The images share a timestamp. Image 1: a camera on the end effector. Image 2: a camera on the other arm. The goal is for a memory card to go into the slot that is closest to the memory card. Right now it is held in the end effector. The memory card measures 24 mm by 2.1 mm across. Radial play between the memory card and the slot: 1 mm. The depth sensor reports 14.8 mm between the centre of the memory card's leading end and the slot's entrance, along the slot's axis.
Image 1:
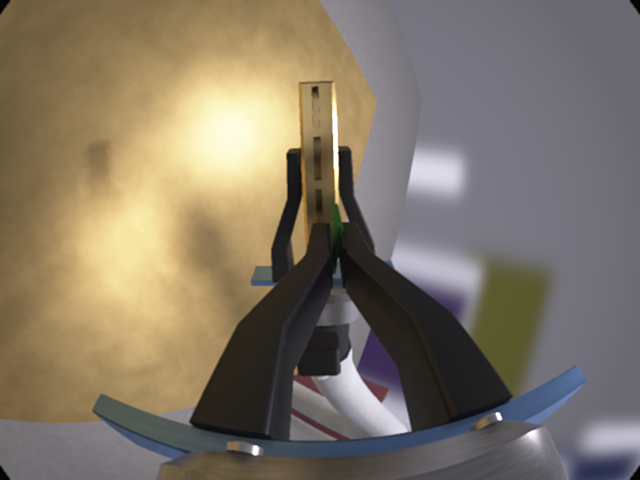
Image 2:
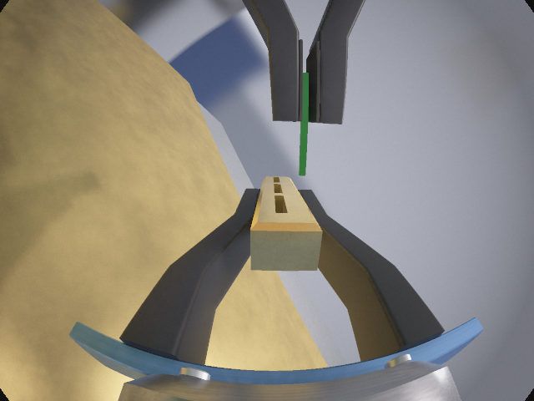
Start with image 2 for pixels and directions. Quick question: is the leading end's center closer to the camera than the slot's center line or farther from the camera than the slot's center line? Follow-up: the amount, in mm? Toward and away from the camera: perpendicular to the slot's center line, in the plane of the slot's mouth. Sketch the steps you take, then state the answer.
Image 2: leading end at (301, 167), slot at (280, 202)
Image 1: leading end at (333, 223), slot at (319, 210)
Let g be the gap along the axis, d the offset away from image 2's camera, and s the offset to the right in image 2
s ≈ 7.8 mm
In image 2 it looks 13.2 mm out along the axis: 0.97 g + 0.26 d - 0.01 s = 13.2
In image 1 it looks 7.6 mm out along the axis: 0.21 g - 0.97 d + 0.09 s = 7.6
Solving: g = 14.7 mm, d = -3.9 mm
Answer: Closer, 3.9 mm
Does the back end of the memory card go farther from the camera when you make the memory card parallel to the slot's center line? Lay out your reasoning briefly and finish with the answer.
Leading end at (301, 167)
30 mm back along its center line: (304, 86)
If it were straight, that would be at (303, 88)
The difference has a component of 3.0 px closer to the camera
At about 0.81 px/mm, that's 3.0 / 0.81 = 3.7 mm
Its back end leans asin(3.7 / 30) = 7° that way, so its leading end points farther from the camera
Answer: Yes
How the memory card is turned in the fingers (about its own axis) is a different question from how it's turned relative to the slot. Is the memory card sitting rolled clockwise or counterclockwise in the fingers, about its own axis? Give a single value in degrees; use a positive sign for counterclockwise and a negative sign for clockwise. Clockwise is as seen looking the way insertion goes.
-8
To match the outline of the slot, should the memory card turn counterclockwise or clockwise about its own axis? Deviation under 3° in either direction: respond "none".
Counterclockwise
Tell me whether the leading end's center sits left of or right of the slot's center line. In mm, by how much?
Right, 7.8 mm
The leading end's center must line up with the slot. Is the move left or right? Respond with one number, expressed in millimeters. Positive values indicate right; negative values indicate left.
-7.8
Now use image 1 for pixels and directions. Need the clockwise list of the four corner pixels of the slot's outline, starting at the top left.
(315, 189), (322, 189), (323, 230), (316, 230)
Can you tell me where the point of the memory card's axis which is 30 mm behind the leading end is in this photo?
(336, 249)
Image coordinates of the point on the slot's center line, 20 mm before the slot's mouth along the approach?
(319, 218)
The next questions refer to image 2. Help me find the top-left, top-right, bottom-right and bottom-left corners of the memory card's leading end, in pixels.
(299, 161), (303, 162), (305, 176), (298, 175)
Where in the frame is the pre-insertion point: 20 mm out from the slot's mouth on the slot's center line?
(281, 152)
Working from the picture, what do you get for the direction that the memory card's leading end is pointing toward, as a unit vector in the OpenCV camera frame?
[-0.01, 0.93, 0.37]
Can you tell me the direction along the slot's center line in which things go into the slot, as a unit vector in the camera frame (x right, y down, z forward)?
[-0.02, 0.97, 0.25]
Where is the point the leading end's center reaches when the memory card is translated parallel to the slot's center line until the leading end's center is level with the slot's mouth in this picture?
(299, 206)
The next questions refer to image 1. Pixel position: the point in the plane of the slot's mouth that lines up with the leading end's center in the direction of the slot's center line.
(331, 217)
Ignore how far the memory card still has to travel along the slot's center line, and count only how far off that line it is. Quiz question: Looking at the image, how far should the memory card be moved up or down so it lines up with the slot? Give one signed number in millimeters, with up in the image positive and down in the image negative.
+4.4 mm
